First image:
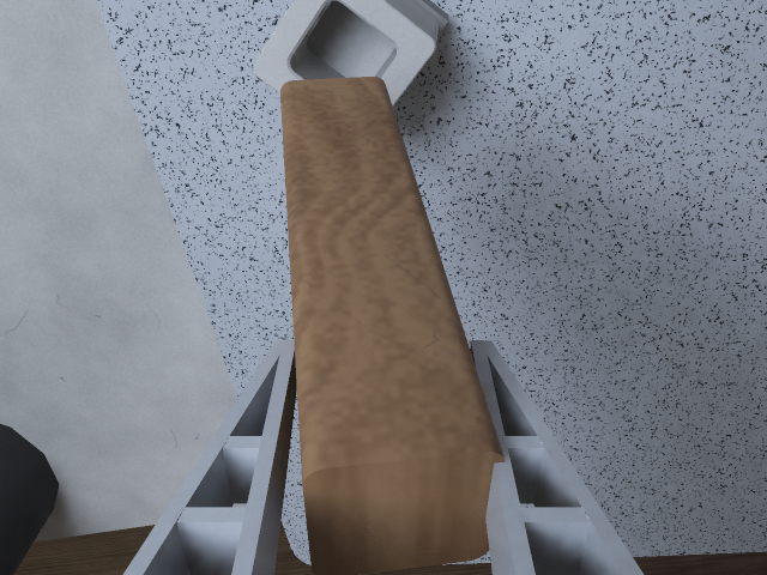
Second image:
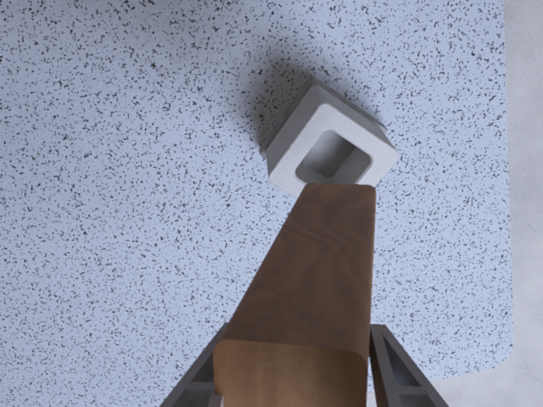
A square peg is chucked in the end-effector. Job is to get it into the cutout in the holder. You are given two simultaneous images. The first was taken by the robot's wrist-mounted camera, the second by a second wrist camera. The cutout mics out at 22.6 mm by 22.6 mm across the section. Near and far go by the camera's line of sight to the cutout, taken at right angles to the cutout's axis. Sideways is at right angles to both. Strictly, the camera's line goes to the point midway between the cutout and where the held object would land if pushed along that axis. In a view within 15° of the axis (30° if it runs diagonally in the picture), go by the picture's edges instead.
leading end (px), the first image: (335, 127)
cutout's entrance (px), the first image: (342, 58)
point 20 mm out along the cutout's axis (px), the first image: (330, 78)
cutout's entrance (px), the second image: (333, 166)
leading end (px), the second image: (338, 218)
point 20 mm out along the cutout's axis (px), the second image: (341, 187)
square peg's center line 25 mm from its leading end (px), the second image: (331, 246)
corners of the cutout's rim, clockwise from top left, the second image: (327, 127), (374, 159), (338, 204), (292, 174)
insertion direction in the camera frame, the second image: [-0.04, -0.42, 0.90]
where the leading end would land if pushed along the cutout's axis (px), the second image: (318, 161)
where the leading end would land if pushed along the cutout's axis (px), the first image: (363, 67)
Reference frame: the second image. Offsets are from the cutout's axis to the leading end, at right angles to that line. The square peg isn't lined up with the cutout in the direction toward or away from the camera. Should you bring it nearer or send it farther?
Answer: Farther
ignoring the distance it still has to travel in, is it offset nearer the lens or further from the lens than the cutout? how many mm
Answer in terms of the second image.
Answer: nearer the lens, 4.2 mm
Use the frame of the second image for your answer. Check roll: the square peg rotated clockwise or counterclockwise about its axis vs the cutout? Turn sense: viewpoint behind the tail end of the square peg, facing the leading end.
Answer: counterclockwise
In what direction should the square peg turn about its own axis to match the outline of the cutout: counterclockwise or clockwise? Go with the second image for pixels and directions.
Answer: clockwise
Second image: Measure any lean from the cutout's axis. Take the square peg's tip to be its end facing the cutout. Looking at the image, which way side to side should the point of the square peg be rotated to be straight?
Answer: Left
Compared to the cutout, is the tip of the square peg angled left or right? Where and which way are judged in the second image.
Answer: Right.
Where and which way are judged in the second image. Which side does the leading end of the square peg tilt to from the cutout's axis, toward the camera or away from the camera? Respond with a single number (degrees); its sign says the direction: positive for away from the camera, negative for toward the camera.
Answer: 13.0
